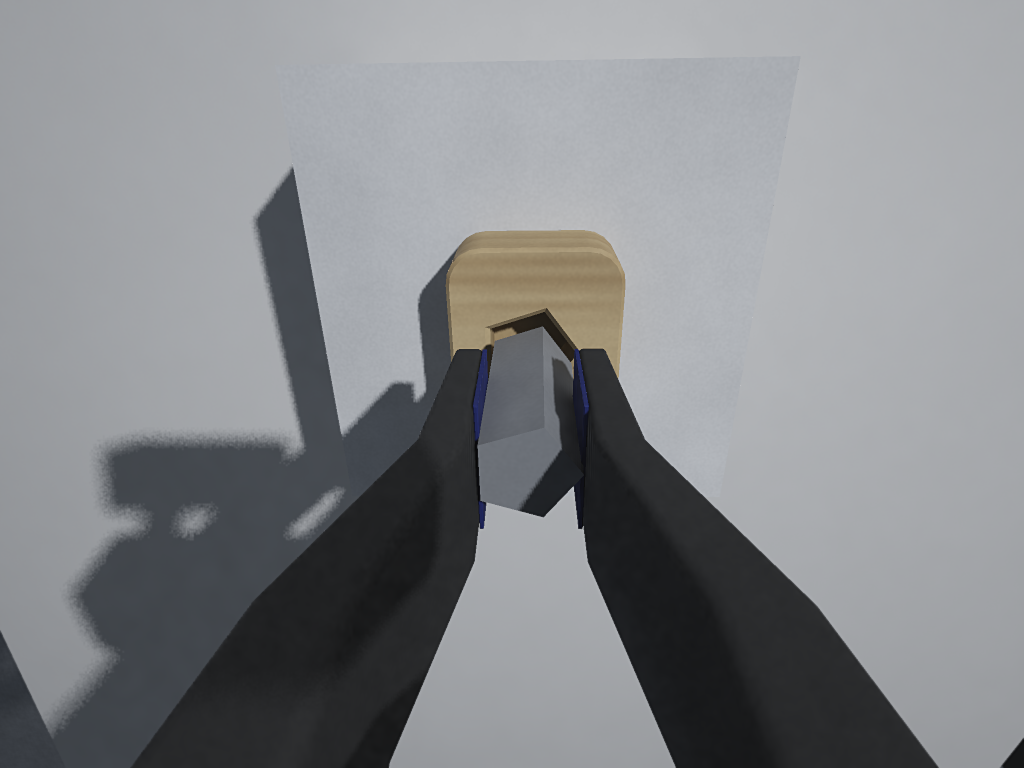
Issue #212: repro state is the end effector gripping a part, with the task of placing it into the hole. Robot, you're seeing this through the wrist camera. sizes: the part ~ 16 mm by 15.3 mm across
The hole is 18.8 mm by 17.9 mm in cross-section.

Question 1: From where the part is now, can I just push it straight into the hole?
Yes. It's lined up and straight, so slide it straight in.

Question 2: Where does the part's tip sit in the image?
[529, 363]

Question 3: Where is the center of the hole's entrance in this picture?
[529, 356]

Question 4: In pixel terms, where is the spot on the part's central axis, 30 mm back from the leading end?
[526, 447]

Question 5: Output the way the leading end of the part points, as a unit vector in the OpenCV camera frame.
[0.03, -0.47, 0.88]

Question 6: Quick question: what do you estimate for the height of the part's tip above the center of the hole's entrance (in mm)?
3.4 mm

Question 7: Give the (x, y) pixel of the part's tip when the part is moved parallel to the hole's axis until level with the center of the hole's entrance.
[529, 356]
